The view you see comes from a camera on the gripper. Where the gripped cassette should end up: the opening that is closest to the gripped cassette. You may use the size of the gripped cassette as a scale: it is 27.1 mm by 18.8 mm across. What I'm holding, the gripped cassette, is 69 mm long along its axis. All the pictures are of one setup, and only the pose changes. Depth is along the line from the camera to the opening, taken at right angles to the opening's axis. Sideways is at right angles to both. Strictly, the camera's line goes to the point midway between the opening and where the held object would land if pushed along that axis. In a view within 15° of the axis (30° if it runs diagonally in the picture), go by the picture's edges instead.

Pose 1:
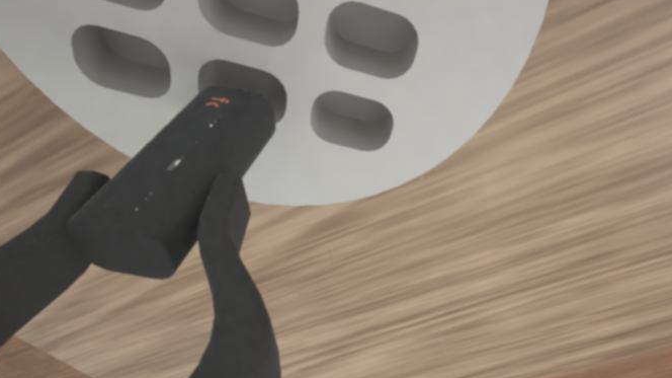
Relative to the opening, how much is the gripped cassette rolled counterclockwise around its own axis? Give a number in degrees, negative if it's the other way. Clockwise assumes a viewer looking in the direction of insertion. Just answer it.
14
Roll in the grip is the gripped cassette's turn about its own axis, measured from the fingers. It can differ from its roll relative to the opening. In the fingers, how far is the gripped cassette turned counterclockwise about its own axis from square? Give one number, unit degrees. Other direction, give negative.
0
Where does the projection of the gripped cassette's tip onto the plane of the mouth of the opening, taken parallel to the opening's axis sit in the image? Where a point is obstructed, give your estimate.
[242, 103]

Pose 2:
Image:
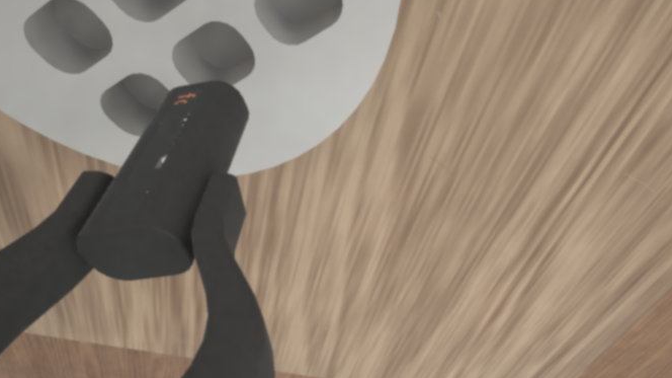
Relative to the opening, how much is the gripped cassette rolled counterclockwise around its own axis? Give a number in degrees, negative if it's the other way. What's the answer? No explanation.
-19
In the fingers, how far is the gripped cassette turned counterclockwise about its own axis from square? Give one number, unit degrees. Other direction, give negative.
13
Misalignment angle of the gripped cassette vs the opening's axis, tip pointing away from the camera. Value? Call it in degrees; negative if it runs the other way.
-2
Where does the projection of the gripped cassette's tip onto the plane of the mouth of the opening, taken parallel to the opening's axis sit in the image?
[225, 76]

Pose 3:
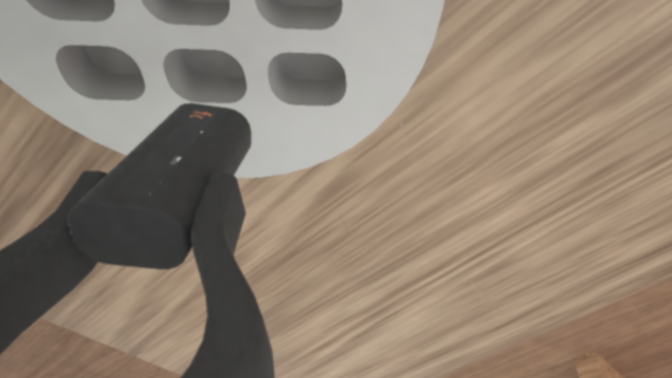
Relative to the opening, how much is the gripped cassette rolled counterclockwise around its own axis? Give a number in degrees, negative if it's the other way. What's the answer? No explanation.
-6
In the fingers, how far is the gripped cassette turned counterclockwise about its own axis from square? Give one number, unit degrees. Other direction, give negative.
-6
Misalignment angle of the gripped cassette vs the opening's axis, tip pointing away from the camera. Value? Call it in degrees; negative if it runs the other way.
9
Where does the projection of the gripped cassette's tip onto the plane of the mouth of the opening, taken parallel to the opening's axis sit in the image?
[230, 91]

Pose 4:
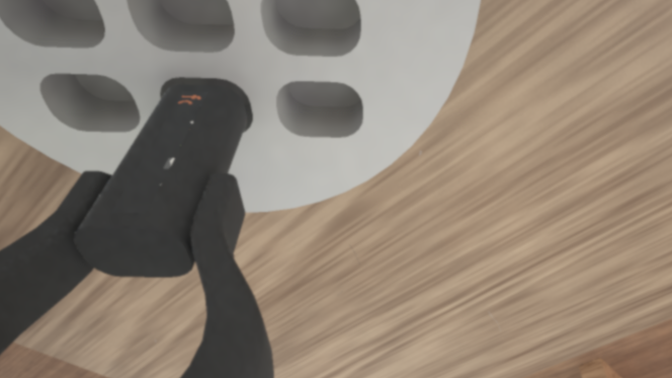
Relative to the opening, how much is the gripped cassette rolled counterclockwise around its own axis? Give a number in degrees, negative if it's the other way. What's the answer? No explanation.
0
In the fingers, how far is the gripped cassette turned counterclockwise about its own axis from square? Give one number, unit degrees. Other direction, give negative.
0
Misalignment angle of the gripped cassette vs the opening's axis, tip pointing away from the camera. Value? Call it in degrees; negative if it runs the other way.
0
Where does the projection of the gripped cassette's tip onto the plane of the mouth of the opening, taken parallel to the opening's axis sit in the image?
[207, 107]

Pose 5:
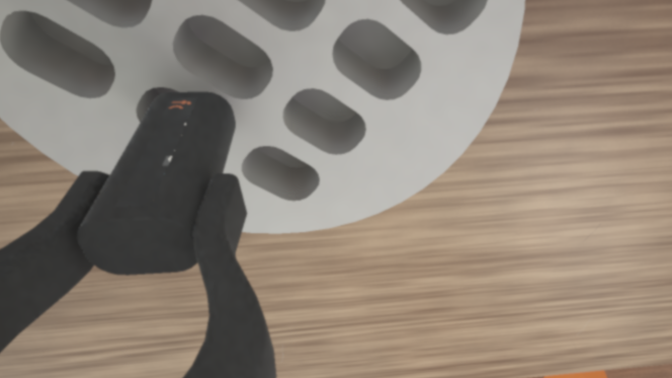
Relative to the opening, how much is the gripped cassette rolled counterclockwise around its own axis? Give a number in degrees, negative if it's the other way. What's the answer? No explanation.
39
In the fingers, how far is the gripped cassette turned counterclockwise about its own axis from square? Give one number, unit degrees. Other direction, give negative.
0
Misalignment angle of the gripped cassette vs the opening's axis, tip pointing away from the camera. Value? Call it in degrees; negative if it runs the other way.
6
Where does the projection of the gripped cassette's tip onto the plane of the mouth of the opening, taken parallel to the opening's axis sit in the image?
[195, 114]

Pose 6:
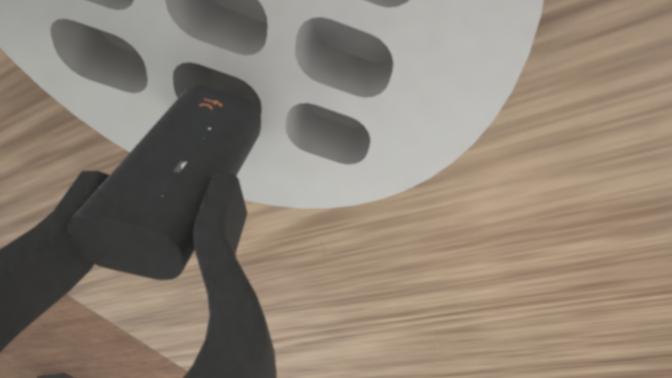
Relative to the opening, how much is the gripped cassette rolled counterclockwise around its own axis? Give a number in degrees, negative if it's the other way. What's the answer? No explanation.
2
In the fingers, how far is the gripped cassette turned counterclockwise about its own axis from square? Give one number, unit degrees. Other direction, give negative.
-13
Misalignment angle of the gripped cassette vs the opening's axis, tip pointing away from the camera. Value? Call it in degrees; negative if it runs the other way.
8
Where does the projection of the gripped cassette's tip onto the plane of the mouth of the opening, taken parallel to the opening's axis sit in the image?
[224, 111]

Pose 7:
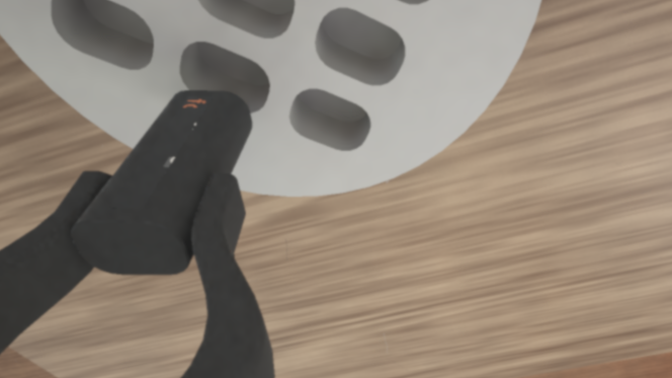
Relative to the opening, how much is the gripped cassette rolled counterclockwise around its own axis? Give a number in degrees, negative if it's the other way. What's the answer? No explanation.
25
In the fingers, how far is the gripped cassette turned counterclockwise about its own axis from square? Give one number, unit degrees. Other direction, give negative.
2
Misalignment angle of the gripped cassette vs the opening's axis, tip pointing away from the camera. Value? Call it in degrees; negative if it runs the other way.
1
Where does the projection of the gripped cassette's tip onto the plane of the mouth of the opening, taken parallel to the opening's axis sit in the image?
[220, 100]

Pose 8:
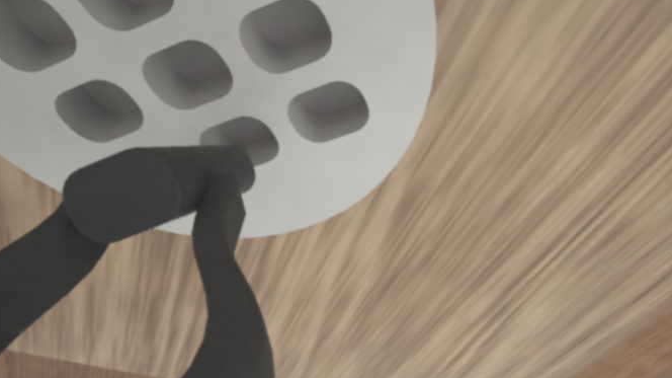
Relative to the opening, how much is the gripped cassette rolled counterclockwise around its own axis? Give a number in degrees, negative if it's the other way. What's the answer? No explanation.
0
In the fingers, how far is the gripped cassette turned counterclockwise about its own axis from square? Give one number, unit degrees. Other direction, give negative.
23
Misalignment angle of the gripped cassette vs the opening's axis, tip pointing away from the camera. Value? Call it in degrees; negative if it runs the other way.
31
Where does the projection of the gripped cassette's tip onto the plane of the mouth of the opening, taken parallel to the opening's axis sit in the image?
[228, 149]
